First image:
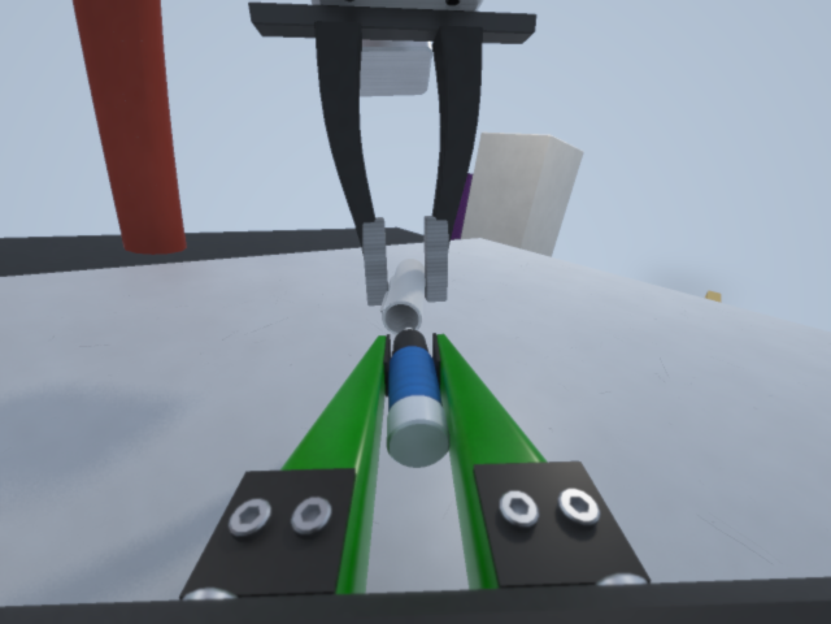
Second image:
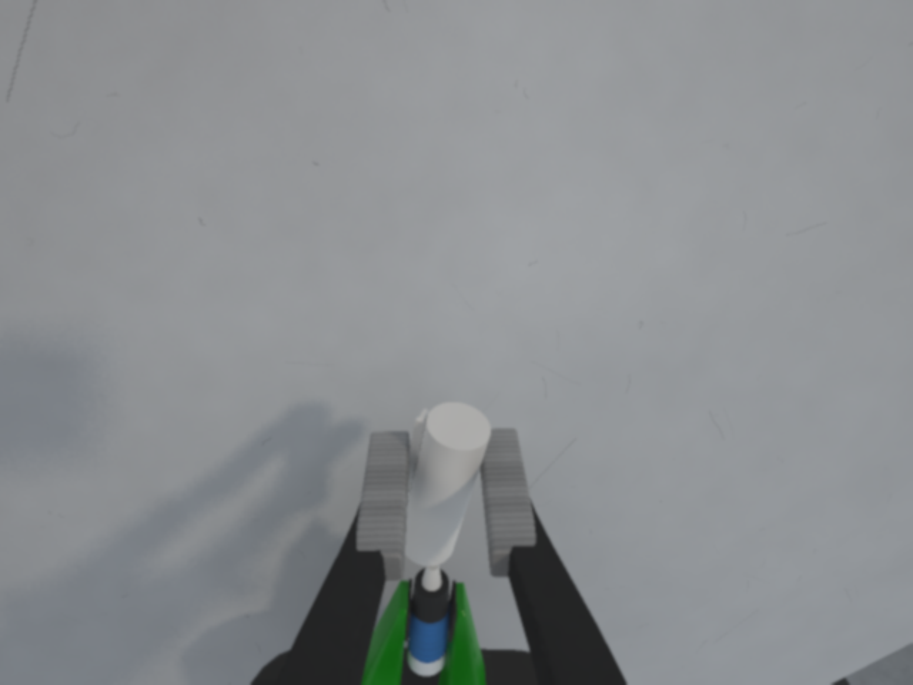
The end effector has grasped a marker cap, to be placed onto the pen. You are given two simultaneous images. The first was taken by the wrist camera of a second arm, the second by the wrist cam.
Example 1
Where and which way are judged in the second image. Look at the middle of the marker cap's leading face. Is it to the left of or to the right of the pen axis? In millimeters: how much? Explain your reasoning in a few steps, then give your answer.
Leading end at [427, 541], pen at [432, 565]
Gap along the axis ≈ 10.8 mm
Pushed straight on, it lands at [425, 564]
Its miss has a component of 7.2 px to the left
Scale that way ≈ 3.33 px/mm
Offset = 7.2 / 3.33 = 2.2 mm
So: left, 2.2 mm
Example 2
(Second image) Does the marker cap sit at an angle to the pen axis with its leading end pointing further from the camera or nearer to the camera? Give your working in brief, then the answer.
If it were straight, the marker cap would be seen about 37° from end-on
It's seen about 34° from end-on
Its back end leans 37 - 34 = 3° nearer to the camera, so its leading end points further from the camera
So: further
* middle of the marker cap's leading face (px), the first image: [401, 319]
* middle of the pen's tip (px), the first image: [408, 331]
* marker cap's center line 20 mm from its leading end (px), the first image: [406, 296]
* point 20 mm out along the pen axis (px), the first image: [406, 309]
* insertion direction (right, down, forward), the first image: [0.06, 0.41, -0.91]
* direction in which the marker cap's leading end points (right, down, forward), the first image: [-0.06, 0.47, -0.88]
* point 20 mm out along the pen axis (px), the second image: [435, 521]
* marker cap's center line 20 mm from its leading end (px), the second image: [438, 499]
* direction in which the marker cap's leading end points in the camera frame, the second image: [-0.19, 0.78, 0.59]
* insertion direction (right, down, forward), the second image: [-0.07, 0.84, 0.55]
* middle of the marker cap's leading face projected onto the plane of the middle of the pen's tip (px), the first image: [402, 332]
